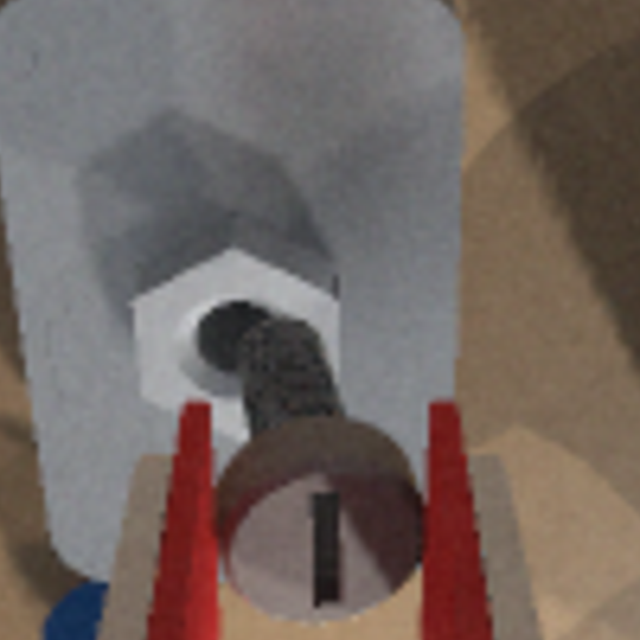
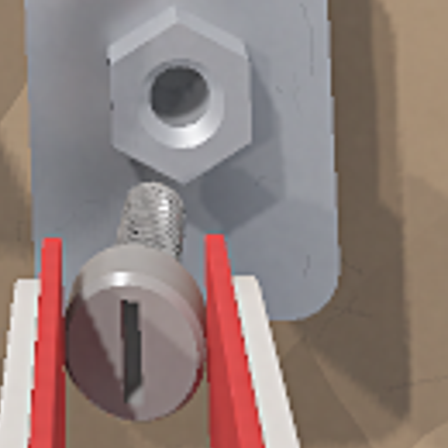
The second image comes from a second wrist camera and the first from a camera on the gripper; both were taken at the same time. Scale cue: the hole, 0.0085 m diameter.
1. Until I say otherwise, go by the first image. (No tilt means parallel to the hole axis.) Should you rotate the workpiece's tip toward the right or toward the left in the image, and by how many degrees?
Toward the right, 9°
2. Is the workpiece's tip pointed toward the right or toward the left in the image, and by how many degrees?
Toward the left, 9°
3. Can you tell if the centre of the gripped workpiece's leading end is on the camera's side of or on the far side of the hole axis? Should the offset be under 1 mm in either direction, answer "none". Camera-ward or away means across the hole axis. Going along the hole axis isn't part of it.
camera's side
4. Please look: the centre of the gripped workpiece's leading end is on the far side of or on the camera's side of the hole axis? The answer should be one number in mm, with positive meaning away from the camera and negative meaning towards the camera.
-8.0
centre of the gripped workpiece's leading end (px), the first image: (281, 353)
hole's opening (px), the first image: (237, 348)
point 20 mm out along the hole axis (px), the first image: (226, 481)
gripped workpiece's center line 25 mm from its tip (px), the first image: (326, 546)
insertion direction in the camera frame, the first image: [0.00, -0.50, 0.87]
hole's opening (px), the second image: (180, 103)
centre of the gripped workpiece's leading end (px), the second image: (154, 211)
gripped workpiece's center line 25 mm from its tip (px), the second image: (132, 349)
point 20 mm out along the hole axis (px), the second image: (194, 181)
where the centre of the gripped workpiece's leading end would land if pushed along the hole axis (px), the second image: (149, 160)
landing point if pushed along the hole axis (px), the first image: (284, 279)
